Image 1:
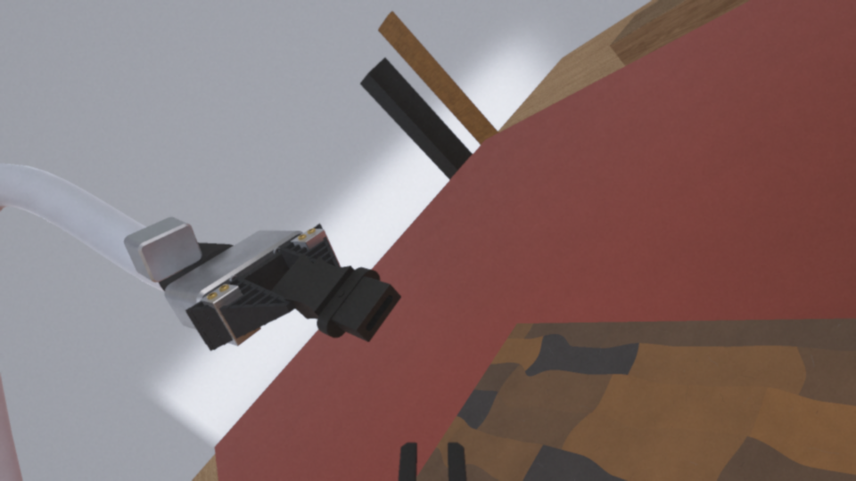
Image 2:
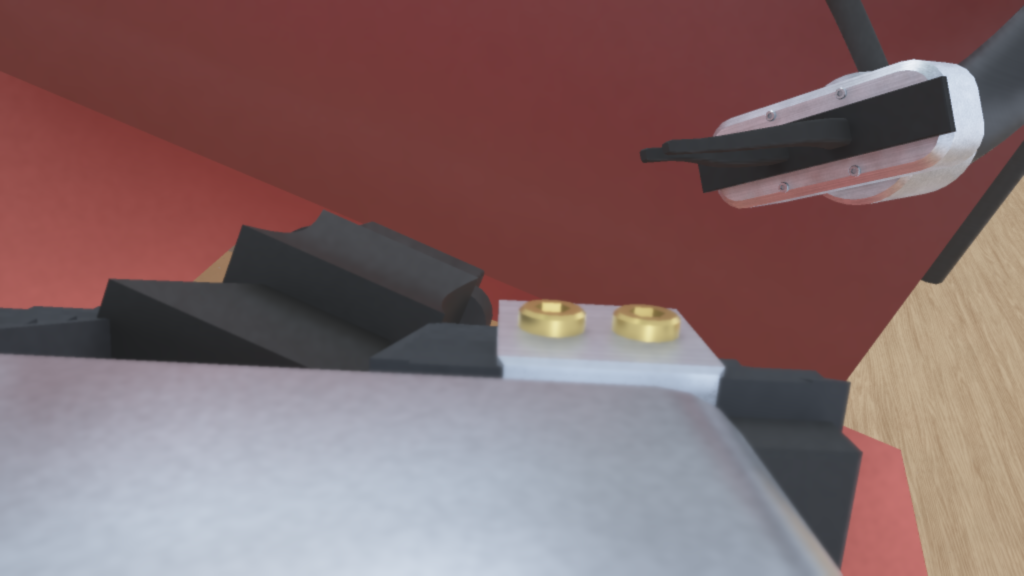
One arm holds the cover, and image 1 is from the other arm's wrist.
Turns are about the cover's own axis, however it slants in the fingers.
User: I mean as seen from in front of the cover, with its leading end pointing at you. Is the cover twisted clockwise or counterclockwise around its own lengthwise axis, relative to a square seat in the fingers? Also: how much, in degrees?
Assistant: Counterclockwise, 20°
